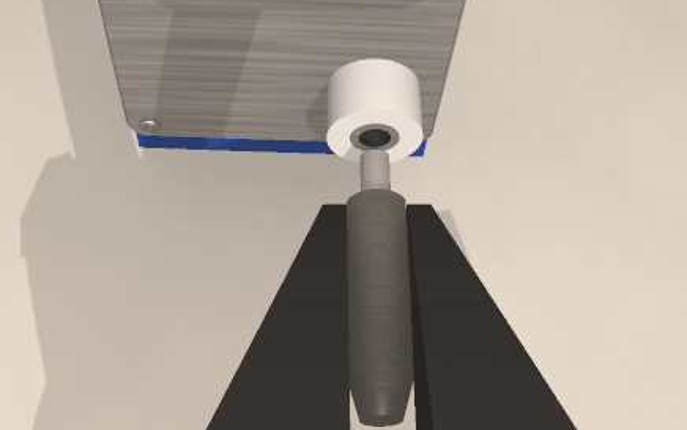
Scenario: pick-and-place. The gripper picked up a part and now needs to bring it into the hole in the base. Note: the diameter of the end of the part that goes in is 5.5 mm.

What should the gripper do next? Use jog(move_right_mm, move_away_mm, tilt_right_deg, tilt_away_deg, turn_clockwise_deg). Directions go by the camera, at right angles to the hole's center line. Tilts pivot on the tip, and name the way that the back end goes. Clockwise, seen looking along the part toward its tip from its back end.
jog(0.1, 0.3, 0, 0, 0)
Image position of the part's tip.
(374, 153)
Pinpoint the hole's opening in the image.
(374, 138)
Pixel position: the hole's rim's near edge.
(374, 128)
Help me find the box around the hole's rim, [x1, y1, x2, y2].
[358, 128, 391, 147]
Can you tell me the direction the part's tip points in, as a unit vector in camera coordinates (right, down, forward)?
[0.00, -0.81, 0.59]
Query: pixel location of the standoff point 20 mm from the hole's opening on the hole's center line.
(377, 230)
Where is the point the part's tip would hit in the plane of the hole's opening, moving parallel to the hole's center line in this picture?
(374, 137)
